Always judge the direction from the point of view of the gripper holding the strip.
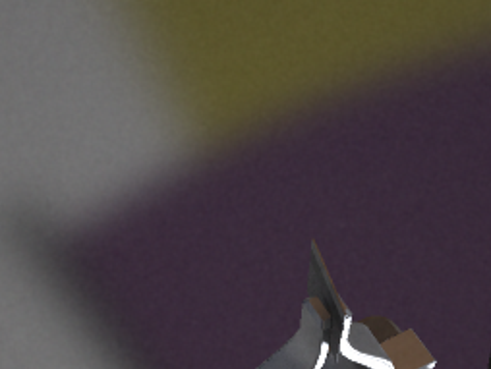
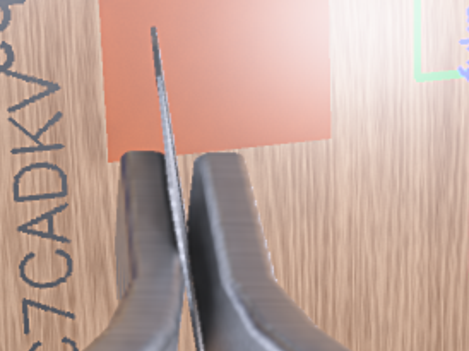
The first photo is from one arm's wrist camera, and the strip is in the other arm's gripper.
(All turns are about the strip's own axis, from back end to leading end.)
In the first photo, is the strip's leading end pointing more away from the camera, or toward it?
Toward
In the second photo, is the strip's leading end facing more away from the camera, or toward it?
Away
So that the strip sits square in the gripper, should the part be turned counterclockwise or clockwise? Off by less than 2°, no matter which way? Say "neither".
Clockwise
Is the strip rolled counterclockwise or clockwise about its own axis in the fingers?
Counterclockwise
